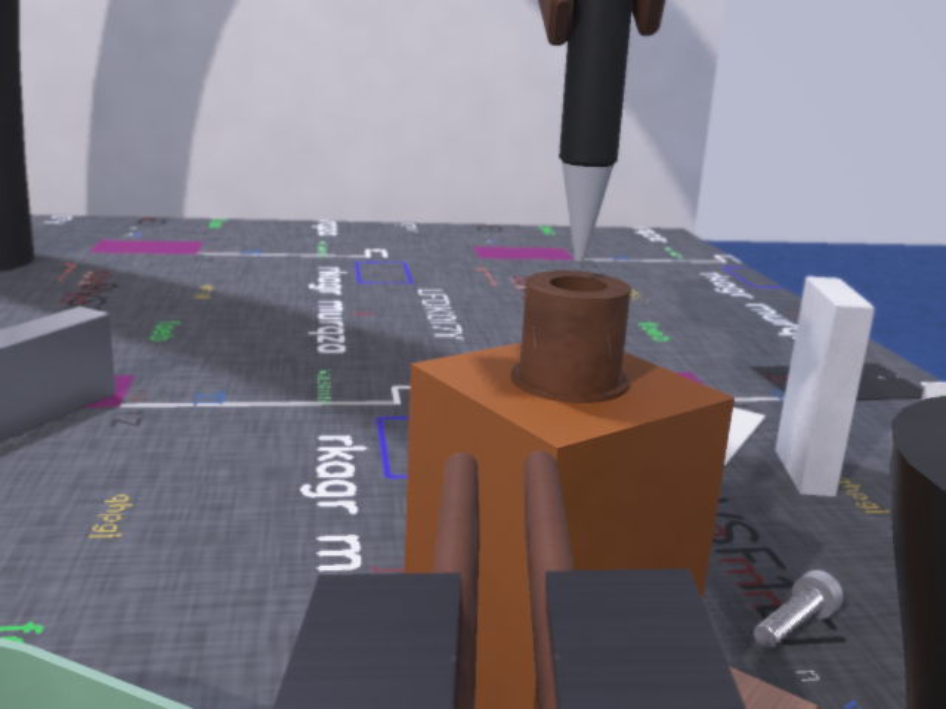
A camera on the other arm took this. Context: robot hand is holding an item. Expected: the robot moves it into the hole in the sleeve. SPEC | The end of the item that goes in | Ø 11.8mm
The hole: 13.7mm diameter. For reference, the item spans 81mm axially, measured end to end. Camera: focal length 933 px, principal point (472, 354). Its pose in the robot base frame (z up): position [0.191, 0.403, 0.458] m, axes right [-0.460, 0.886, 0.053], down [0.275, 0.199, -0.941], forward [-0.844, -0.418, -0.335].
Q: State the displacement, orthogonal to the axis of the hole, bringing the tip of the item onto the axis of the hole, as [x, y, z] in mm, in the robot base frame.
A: [-0.4, 0.1, 0.0]

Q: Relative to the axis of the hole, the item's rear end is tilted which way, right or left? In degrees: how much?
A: left, 1°

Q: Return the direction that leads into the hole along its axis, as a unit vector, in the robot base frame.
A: [0.00, 0.00, -1.00]

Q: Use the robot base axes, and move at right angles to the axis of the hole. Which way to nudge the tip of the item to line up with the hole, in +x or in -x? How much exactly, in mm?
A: -x, 0.4 mm

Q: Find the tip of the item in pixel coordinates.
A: (579, 259)

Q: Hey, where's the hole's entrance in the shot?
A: (578, 283)

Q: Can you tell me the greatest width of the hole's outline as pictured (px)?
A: 58 px

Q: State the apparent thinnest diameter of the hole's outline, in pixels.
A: 15 px

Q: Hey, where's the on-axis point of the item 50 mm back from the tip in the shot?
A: (598, 35)

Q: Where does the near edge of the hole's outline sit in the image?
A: (577, 291)

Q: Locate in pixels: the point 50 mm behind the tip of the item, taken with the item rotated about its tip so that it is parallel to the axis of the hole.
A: (600, 35)

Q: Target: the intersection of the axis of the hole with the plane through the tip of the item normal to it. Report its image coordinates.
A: (580, 259)

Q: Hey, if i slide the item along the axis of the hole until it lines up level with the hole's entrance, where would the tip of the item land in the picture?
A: (577, 284)
